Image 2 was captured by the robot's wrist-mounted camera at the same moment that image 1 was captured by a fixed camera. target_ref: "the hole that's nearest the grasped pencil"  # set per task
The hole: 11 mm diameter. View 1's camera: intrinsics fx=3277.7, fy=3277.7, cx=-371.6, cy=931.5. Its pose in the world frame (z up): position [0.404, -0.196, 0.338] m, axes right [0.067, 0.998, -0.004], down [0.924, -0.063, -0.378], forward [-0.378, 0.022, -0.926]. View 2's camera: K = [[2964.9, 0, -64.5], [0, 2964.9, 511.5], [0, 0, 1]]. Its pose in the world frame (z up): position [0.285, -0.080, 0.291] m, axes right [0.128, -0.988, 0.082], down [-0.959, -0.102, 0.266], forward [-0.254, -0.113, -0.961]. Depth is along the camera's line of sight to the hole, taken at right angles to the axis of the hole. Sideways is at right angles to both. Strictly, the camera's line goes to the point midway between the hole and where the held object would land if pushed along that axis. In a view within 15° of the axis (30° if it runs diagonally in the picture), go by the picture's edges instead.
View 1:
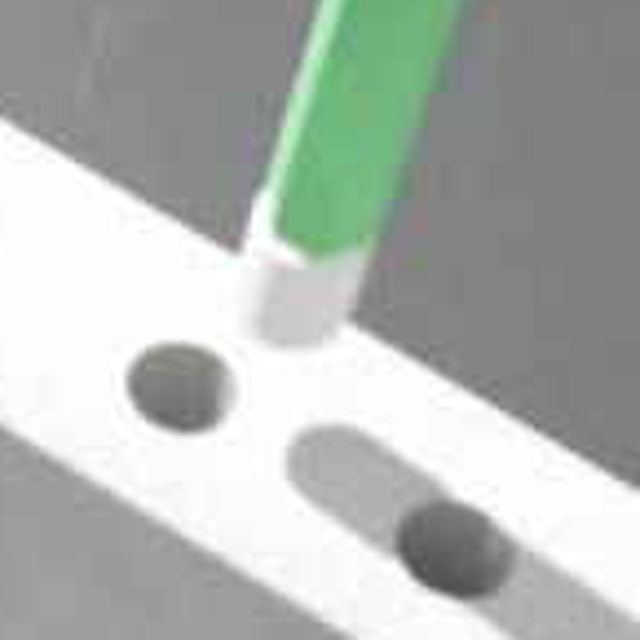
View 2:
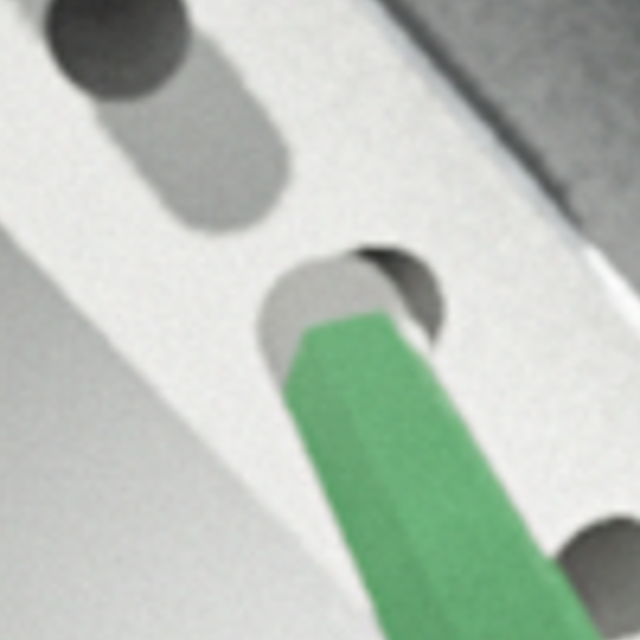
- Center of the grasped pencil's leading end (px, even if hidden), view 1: [286, 314]
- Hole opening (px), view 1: [182, 387]
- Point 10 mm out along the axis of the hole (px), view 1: [205, 320]
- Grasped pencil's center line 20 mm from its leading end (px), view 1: [337, 160]
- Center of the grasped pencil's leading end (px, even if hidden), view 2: [325, 321]
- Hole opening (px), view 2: [374, 313]
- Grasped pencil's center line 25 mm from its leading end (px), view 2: [386, 439]
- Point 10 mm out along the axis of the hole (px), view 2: [396, 350]
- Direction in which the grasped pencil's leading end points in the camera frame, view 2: [-0.03, -0.35, 0.94]
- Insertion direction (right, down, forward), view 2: [-0.01, -0.33, 0.94]
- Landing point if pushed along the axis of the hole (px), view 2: [300, 271]
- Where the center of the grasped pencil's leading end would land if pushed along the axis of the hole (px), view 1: [251, 407]

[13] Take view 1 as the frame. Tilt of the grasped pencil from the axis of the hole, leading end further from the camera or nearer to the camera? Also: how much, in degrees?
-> Nearer, 1°

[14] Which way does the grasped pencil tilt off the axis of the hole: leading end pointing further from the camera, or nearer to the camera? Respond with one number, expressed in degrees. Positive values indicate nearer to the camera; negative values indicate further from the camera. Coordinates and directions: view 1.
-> 1
